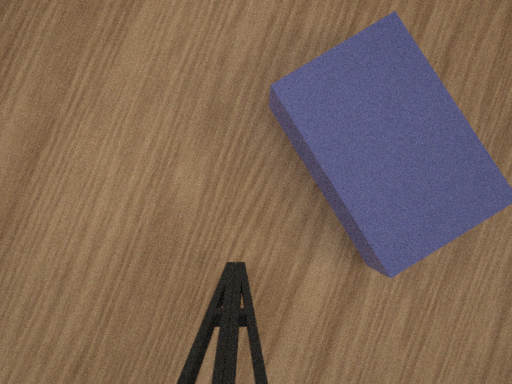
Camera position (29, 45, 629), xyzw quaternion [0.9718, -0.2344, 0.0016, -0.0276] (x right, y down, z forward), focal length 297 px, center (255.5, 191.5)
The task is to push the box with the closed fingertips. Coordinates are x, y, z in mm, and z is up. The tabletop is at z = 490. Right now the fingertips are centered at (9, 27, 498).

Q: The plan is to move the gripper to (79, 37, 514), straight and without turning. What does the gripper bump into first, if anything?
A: The box

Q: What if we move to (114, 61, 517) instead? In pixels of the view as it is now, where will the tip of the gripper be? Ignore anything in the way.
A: (436, 70)
